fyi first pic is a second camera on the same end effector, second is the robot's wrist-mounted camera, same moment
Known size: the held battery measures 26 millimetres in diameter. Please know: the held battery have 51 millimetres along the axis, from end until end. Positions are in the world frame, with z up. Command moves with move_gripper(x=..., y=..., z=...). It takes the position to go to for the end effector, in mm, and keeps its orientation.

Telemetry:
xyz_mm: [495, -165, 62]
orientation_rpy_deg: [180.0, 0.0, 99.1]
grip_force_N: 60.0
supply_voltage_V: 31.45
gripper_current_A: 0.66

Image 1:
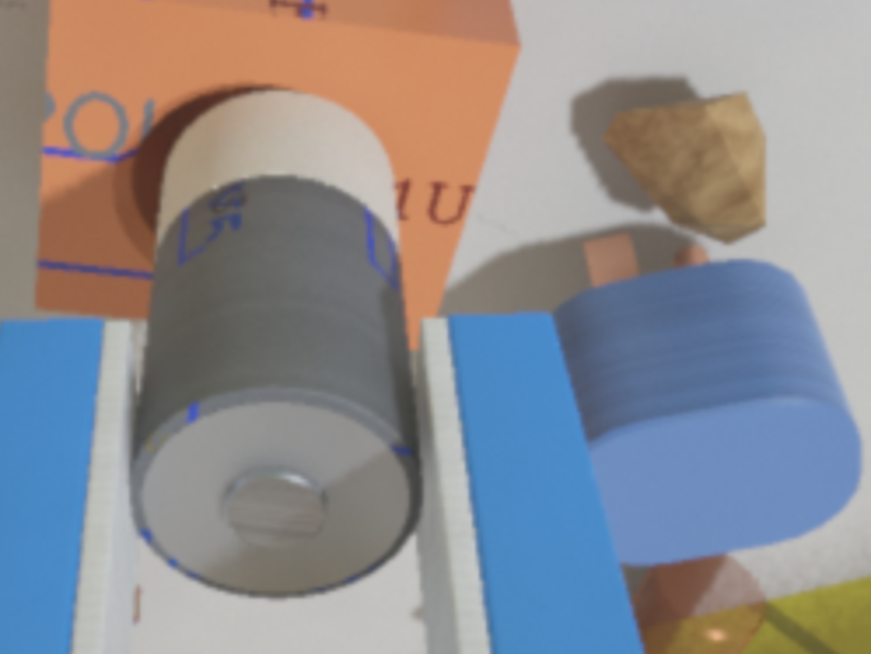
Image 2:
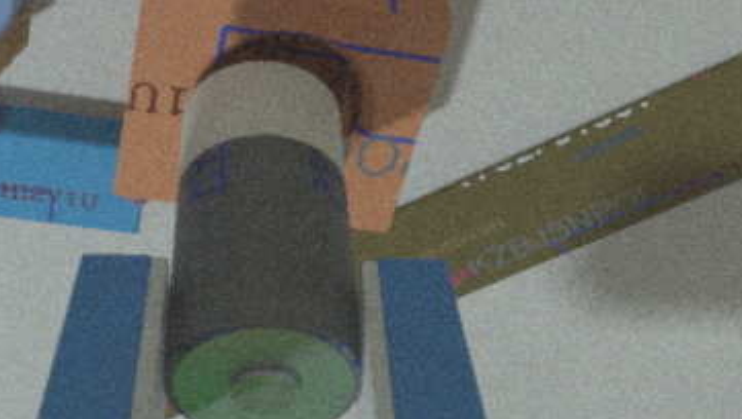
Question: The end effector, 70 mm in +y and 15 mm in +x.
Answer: move_gripper(x=510, y=-95, z=62)
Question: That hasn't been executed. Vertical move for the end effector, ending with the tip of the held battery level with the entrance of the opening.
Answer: move_gripper(x=495, y=-165, z=61)
